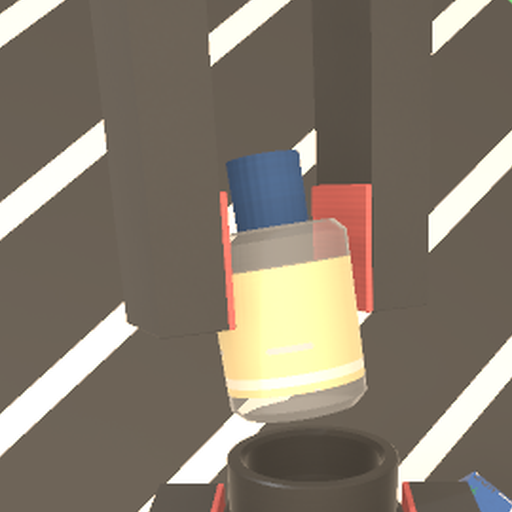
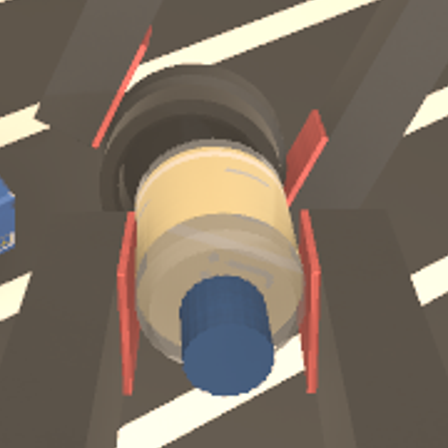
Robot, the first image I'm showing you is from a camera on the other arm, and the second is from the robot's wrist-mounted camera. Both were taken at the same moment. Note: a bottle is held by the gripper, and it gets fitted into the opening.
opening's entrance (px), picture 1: (312, 453)
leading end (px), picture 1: (300, 408)
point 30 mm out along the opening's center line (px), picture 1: (311, 302)
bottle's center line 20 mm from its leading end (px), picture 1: (284, 302)
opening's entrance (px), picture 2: (190, 189)
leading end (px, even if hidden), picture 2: (209, 200)
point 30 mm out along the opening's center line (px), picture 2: (187, 252)
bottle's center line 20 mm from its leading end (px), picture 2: (216, 262)
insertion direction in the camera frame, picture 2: [0.03, -0.38, 0.92]
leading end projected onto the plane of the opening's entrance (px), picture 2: (209, 180)
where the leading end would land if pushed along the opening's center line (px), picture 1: (301, 459)
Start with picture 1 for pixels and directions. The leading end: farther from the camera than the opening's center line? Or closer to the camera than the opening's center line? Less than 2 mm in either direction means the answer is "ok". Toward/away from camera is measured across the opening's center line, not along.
closer
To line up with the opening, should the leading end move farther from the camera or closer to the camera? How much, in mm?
3 mm farther
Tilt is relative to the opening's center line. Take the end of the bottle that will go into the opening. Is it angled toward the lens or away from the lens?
Toward the lens
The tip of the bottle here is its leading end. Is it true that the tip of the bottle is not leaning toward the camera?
No
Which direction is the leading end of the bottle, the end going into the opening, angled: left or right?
right
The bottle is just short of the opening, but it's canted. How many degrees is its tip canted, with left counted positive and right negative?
-7.7°
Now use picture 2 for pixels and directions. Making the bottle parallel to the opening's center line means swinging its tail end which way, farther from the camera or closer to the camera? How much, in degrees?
9.6° closer
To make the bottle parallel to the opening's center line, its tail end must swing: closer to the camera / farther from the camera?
closer
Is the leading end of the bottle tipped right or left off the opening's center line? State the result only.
left
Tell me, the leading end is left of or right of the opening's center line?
right
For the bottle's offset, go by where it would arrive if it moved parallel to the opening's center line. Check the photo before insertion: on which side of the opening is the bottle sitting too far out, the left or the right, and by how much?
The right, 3 mm
